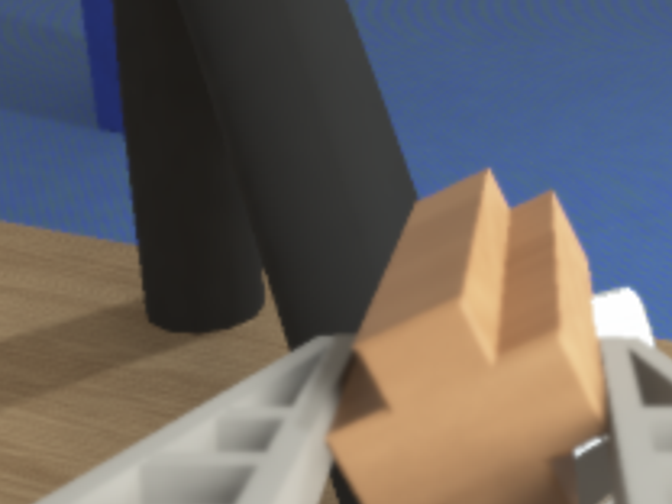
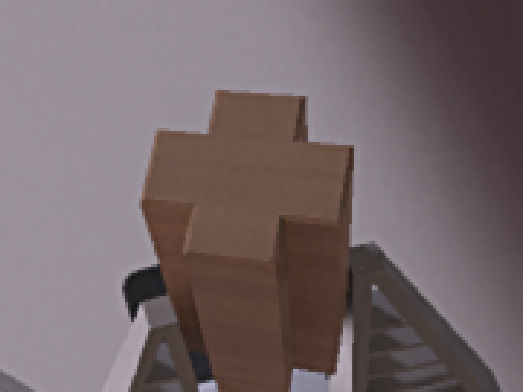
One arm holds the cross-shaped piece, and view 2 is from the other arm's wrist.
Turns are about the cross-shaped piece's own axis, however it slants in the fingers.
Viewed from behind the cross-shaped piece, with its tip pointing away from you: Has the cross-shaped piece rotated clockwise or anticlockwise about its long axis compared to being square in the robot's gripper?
Anticlockwise
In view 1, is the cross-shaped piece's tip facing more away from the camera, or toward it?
Away
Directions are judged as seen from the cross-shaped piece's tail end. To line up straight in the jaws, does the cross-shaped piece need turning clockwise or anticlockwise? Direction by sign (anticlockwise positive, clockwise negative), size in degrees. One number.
-26
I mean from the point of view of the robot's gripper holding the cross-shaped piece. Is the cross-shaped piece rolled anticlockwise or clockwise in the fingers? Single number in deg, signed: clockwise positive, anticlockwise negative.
-26
